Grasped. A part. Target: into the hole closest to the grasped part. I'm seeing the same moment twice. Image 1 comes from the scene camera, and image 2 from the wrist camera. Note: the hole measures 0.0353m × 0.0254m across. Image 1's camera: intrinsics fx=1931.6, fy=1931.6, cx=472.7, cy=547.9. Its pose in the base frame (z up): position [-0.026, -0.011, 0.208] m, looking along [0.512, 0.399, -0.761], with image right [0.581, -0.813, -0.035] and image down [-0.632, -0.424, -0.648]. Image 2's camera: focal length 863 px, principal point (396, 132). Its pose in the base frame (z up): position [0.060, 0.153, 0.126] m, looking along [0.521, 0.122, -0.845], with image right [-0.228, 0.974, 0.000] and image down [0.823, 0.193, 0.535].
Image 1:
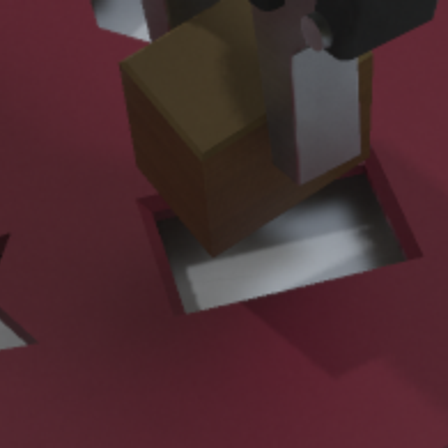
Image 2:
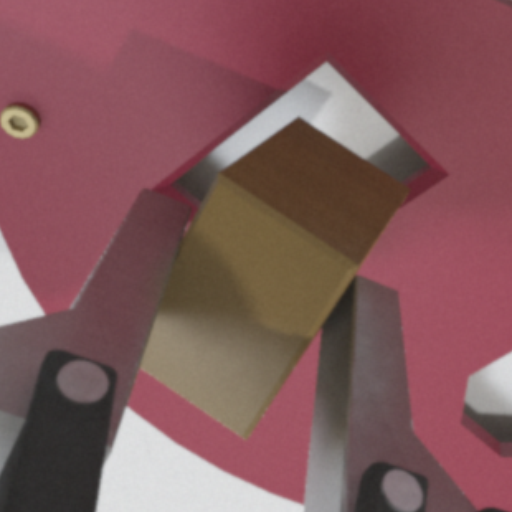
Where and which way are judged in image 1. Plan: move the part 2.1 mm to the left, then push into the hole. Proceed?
No. That move goes the wrong way. Tilt the part's back end 3° to the left and 21° further from the camera, pivoting on its leading end. Turn it 21° clockwise, as seen from its back end. Shift the part 2.1 mm to the right. Then guide it straight in.
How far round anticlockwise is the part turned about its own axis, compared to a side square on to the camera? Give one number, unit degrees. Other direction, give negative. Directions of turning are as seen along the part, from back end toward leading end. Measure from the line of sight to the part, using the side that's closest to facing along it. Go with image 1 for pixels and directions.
33
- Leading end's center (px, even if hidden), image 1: (253, 164)
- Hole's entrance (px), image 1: (276, 227)
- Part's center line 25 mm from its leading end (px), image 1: (247, 71)
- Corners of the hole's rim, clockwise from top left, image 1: (150, 203), (363, 154), (407, 251), (184, 305)
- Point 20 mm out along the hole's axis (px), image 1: (261, 123)
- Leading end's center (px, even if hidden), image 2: (309, 228)
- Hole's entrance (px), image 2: (299, 182)
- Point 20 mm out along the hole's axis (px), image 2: (285, 264)
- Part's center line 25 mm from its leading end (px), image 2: (243, 300)
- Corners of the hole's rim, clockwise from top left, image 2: (167, 191), (325, 67), (432, 173), (276, 280)
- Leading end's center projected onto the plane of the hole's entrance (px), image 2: (315, 183)
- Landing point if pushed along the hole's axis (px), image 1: (262, 222)
